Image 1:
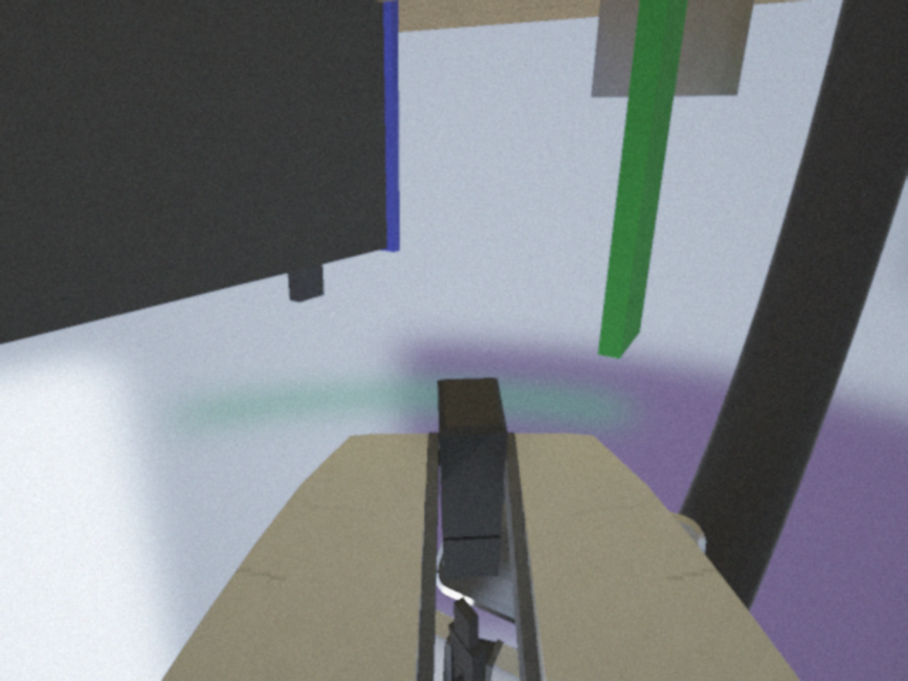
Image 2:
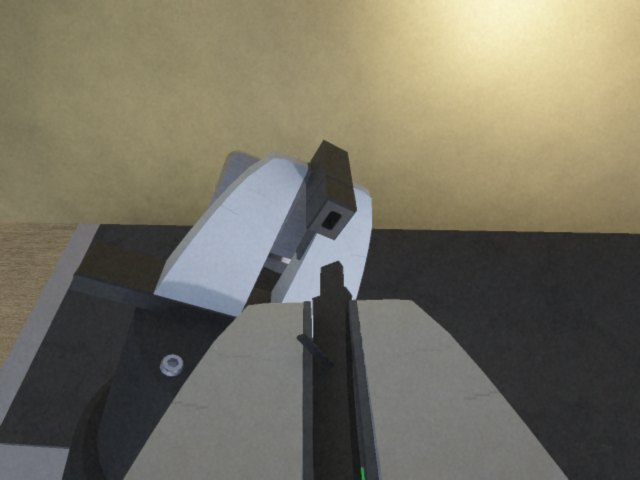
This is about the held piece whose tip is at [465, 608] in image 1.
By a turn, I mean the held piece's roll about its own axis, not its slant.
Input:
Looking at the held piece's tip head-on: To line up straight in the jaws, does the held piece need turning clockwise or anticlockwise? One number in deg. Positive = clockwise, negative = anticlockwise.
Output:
-28.0
